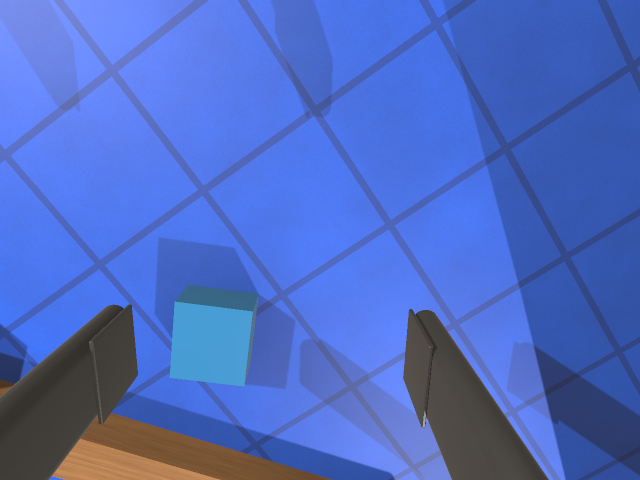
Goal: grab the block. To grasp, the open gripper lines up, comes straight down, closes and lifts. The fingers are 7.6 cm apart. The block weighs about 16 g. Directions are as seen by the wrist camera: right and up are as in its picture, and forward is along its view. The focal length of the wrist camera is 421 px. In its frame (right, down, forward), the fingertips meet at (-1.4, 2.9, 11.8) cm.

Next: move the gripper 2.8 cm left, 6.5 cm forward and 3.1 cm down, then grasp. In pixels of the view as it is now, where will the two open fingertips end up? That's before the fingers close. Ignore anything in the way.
(136, 374) and (311, 377)

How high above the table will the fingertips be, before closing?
0.5 cm

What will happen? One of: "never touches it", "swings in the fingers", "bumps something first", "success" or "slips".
success
